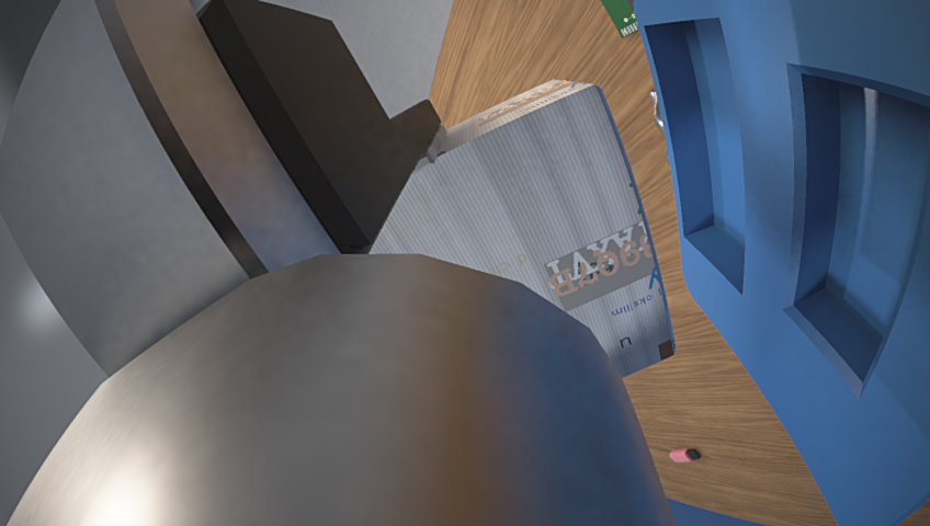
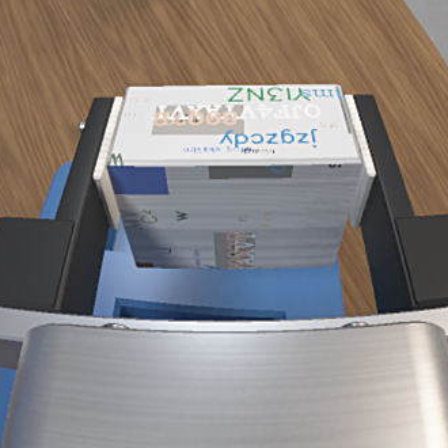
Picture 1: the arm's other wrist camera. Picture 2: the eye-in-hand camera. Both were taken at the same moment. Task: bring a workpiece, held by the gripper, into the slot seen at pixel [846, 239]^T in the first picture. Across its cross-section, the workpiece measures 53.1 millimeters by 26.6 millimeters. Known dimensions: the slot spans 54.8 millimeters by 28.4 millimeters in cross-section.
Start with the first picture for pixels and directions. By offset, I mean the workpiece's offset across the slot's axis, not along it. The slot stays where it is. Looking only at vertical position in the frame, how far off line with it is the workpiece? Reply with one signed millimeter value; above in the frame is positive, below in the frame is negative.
+19 mm
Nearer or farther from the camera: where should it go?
nearer
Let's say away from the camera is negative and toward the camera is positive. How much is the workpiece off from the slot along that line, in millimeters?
-14 mm
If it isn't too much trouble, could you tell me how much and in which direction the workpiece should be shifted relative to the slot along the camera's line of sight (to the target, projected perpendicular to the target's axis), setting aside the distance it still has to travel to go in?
14 mm toward the camera
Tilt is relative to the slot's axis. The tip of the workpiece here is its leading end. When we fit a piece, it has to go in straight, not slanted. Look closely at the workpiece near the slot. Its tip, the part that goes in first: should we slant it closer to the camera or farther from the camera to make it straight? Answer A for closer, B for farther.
B
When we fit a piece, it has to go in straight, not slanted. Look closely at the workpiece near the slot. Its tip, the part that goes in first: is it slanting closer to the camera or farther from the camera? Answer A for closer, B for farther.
A
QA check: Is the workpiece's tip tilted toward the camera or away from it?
The tip is tilted 4° toward the camera.
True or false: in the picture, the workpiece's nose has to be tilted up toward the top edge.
False
